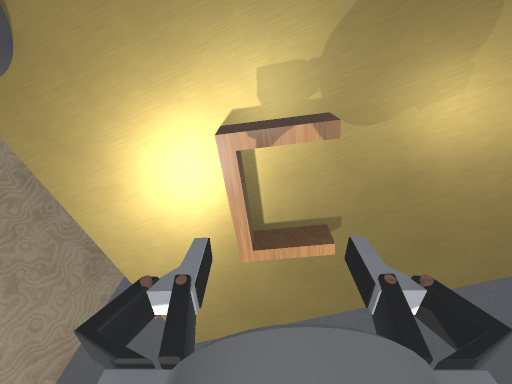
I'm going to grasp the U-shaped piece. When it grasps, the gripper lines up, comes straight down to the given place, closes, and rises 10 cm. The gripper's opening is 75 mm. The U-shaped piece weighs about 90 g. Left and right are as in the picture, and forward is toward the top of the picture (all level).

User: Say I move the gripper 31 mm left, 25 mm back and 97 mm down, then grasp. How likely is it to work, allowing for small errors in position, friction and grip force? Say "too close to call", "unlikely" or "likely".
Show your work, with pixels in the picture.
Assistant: Open fingertips: (199, 200) and (276, 199)
Their height above the table: 22 mm
Way in: clear.
The fingers overlap it by 12 mm from their tips.
Width at the pads: 15 mm
Once gripped, the pads press on it head-on.
Weight: about 90 g
Center of mass: (266, 195), 27 mm horizontally from the middle of where it's gripped
The pads can hold that.
Answer: likely

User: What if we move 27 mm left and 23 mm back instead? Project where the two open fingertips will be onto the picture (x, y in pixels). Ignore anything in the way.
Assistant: (170, 277) and (294, 277)

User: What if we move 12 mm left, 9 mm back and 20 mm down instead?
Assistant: (200, 238) and (315, 237)

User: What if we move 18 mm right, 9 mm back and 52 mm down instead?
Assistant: (247, 211) and (344, 211)

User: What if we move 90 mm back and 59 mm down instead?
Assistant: (230, 277) and (308, 277)
